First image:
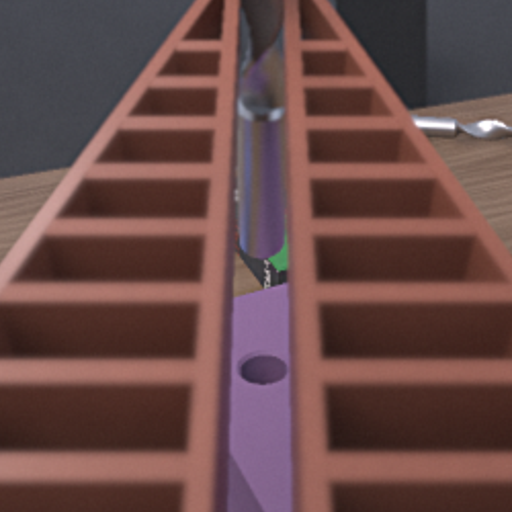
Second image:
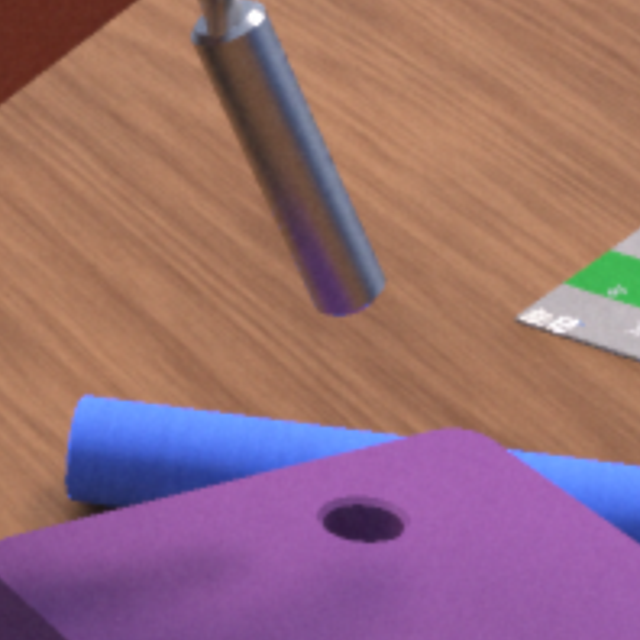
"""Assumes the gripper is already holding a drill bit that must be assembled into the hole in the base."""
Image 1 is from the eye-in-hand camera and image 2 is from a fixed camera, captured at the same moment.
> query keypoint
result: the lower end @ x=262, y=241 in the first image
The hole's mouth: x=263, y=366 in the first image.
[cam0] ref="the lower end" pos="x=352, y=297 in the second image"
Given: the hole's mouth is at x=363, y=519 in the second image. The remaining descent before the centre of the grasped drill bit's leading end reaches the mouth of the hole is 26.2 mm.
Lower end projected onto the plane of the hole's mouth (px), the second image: x=332, y=522
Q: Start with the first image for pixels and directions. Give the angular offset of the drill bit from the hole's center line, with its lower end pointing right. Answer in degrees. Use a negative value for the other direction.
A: -1
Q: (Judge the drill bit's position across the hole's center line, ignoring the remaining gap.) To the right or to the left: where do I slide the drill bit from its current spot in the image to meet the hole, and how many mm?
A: To the left, 0.6 mm
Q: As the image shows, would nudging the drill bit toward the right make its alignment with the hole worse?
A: Yes
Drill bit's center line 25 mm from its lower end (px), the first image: x=261, y=142
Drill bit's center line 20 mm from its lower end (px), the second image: x=279, y=137
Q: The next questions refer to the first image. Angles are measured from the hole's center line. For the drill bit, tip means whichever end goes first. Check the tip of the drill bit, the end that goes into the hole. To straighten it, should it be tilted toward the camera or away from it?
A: Toward the camera
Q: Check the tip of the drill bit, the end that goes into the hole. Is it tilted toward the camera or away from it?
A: Away from it
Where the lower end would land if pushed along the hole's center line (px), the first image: x=267, y=378
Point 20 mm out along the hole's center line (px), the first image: x=259, y=264
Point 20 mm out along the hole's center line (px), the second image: x=379, y=349
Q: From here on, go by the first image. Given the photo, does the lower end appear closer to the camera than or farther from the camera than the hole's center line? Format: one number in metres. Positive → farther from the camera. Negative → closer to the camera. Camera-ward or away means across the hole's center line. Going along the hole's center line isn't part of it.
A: -0.0035
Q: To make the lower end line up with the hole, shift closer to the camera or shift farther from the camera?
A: Farther
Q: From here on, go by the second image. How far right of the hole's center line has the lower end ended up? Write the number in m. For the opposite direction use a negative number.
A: -0.0032
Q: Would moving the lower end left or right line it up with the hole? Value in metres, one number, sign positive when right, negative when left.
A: 0.0032
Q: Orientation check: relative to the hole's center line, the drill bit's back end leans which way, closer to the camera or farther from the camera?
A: Closer
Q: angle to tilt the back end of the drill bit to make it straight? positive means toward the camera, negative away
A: -8°
